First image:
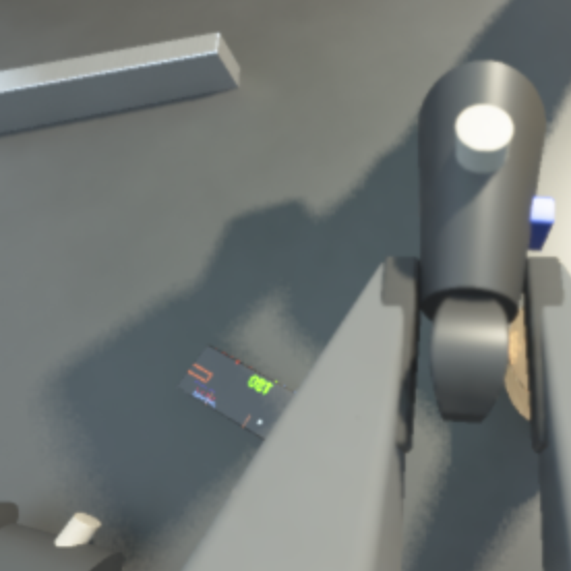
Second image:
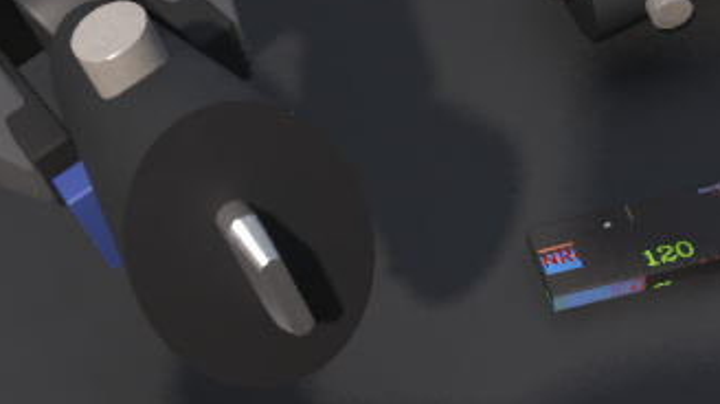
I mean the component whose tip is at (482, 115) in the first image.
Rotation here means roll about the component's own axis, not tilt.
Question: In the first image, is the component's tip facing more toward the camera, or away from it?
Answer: Away
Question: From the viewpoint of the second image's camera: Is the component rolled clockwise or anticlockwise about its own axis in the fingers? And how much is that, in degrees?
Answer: Anticlockwise, 2.3 degrees
